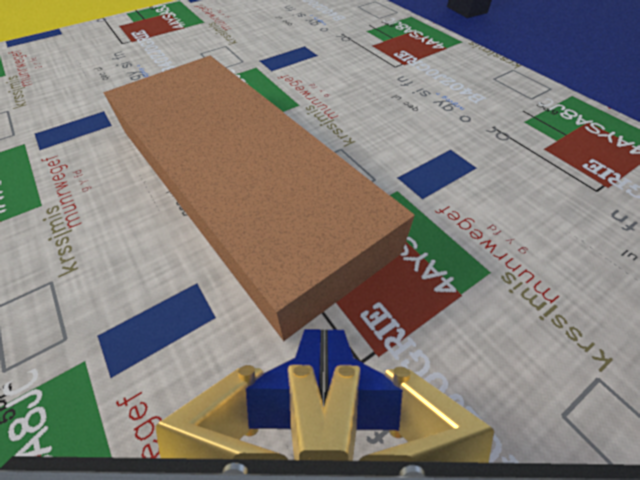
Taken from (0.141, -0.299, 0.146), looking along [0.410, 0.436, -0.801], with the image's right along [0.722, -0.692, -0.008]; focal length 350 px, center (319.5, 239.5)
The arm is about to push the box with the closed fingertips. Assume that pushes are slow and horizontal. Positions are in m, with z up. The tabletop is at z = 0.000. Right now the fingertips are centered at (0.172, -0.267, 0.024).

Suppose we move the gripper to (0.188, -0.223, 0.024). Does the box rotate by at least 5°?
No

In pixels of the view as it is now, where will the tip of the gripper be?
(278, 247)

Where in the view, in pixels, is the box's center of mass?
(238, 164)

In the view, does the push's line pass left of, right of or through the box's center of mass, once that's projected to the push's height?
Through it

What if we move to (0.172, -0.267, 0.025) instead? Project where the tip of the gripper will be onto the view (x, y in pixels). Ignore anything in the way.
(324, 345)

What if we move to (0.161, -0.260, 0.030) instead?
(286, 346)

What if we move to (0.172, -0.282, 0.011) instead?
(351, 386)
